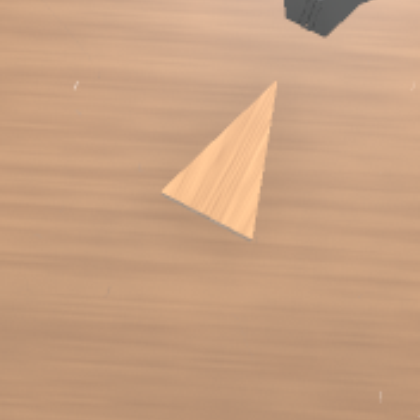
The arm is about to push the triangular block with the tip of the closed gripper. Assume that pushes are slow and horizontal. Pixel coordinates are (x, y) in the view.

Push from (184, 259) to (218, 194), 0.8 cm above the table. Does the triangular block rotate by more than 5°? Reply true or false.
false

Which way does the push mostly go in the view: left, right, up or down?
up
